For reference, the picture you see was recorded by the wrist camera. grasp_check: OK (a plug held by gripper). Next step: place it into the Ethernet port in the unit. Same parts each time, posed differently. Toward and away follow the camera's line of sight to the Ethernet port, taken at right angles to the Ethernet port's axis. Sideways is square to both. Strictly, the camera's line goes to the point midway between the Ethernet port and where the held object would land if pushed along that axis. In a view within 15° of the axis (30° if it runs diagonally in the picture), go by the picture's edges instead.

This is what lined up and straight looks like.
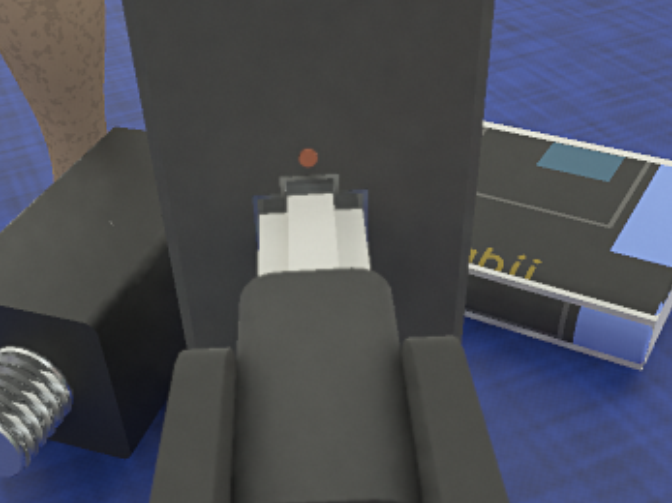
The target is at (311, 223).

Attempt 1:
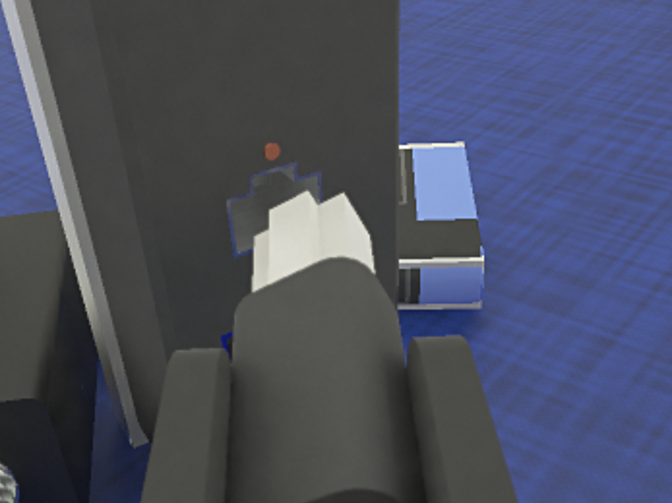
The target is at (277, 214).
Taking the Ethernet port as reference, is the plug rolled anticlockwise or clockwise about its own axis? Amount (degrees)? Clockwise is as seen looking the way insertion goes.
26° anticlockwise
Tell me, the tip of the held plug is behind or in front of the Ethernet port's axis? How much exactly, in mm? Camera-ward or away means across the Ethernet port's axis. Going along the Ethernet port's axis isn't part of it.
2.8 mm in front
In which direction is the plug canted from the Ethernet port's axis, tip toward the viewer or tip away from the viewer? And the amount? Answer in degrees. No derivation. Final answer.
15° away
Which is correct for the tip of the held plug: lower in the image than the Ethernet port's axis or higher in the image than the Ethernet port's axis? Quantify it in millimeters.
0.9 mm higher
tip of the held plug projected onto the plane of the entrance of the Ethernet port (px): (268, 197)

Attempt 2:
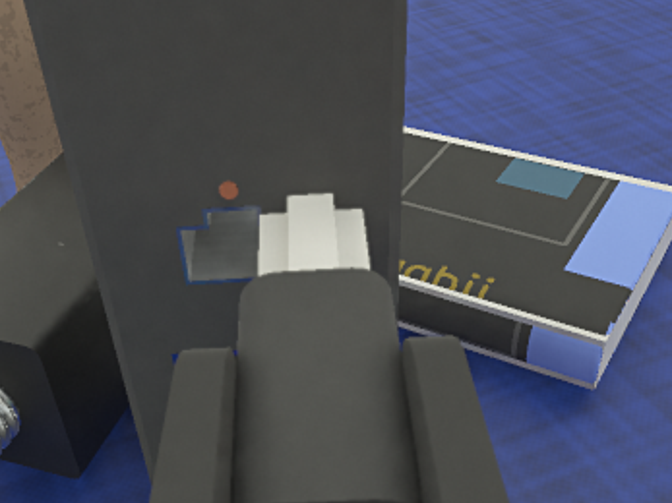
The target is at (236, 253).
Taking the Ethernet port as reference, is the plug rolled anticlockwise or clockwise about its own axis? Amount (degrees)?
0°
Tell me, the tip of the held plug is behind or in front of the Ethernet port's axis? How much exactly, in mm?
2.7 mm in front
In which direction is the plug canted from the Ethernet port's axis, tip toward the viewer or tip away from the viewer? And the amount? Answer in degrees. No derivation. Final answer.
0°
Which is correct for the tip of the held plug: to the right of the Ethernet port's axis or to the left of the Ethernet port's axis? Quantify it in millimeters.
8.8 mm right
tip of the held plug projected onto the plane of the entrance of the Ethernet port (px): (312, 234)
